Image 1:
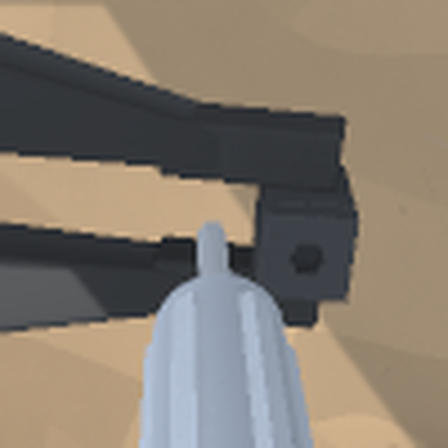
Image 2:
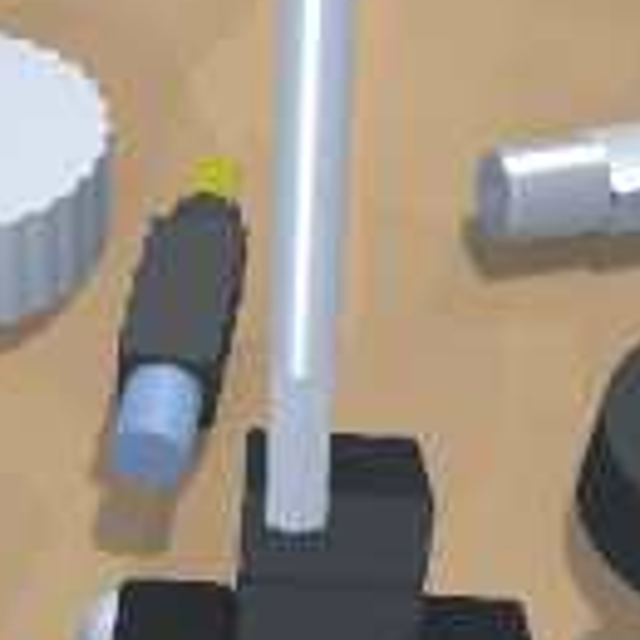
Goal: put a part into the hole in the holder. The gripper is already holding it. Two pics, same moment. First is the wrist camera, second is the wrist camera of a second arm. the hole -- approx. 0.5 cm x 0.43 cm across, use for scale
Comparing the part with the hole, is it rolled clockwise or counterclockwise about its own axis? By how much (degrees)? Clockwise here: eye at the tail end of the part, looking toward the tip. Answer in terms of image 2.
Hard to tell from this view: probably between 33° clockwise and 2° counterclockwise. A closer look or another angle would help.

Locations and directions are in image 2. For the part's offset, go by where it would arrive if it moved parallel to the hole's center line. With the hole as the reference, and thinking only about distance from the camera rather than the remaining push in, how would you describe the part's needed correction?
Further from the camera

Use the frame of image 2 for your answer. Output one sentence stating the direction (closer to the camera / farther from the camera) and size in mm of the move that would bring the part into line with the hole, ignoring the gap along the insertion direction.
Move it 14.6 mm farther from the camera.

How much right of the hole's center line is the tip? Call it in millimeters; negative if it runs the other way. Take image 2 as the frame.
-2.3

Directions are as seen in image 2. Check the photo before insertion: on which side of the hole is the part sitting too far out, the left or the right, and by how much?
The left, 2.3 mm

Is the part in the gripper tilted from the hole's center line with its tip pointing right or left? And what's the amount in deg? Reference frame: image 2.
Right, 2°

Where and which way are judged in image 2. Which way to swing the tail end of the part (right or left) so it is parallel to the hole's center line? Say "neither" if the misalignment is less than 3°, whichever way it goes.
neither

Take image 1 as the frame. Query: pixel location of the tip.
(211,233)

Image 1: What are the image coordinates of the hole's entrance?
(307,260)

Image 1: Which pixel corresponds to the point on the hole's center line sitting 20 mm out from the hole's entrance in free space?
(315,309)

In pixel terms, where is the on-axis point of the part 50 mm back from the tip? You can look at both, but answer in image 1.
(219,352)

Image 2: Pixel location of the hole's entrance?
(337,462)

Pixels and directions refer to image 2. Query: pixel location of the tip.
(296,522)

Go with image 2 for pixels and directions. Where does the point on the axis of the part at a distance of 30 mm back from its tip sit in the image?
(317,10)

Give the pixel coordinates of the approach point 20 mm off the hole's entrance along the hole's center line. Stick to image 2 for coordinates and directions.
(364,171)

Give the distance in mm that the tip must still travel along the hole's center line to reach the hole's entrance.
0.9 mm

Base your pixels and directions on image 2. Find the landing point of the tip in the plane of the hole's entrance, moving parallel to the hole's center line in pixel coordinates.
(295,536)

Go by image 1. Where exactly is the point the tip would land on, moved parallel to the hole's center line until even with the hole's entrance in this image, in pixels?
(211,231)
